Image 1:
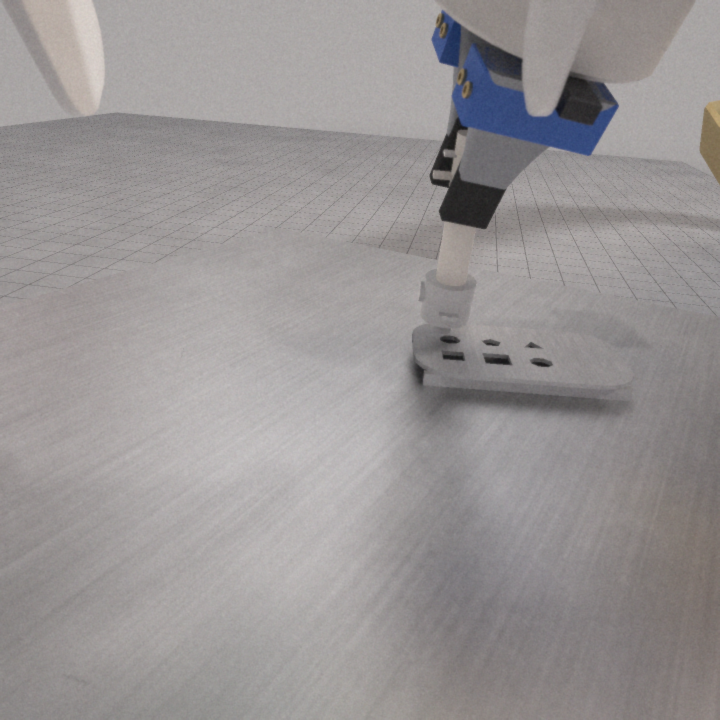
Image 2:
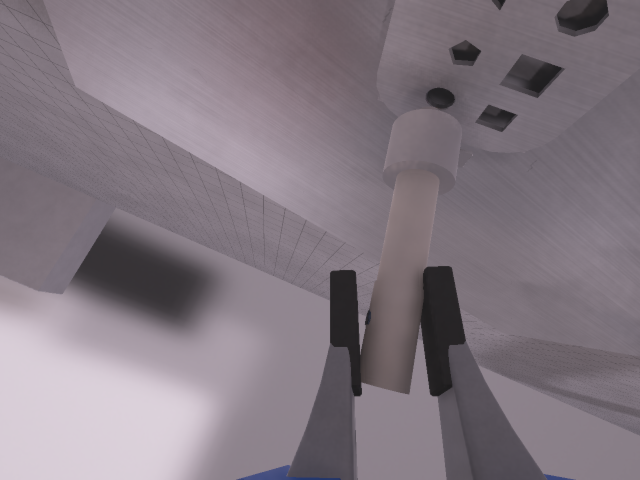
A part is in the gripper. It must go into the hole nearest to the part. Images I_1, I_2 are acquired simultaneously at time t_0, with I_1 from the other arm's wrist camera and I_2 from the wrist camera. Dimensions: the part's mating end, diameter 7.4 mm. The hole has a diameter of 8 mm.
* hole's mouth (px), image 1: (449, 339)
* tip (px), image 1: (442, 329)
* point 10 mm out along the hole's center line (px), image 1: (452, 315)
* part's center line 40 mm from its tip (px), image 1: (458, 234)
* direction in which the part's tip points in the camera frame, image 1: [-0.09, 0.84, 0.53]
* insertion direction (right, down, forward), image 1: [-0.07, 0.92, 0.40]
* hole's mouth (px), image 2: (440, 99)
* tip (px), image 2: (429, 114)
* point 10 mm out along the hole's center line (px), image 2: (429, 127)
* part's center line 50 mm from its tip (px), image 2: (400, 277)
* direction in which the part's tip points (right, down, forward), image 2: [0.23, -0.92, 0.30]
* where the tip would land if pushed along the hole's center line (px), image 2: (432, 105)
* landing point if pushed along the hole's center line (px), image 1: (441, 337)
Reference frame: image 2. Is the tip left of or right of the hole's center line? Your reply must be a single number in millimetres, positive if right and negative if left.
-1.4
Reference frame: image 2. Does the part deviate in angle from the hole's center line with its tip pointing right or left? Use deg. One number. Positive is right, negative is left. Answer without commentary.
-9
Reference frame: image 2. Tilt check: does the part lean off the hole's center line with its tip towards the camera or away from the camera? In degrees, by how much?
away, 1°
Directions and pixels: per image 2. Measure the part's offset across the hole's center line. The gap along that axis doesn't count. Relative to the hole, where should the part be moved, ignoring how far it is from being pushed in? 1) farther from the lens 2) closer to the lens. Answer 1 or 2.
2
